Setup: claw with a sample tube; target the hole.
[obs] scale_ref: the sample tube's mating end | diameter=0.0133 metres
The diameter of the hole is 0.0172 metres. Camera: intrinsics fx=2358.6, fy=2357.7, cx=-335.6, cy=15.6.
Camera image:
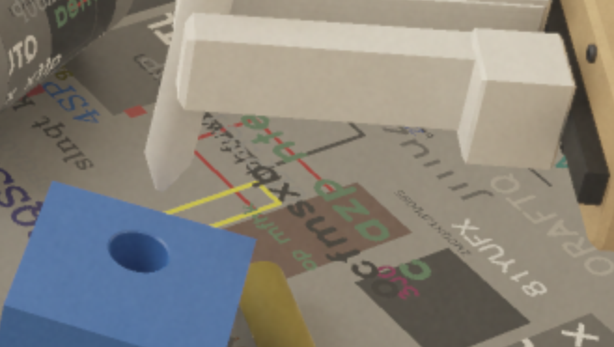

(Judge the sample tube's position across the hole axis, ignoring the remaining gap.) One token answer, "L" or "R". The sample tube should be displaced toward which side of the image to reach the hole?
L
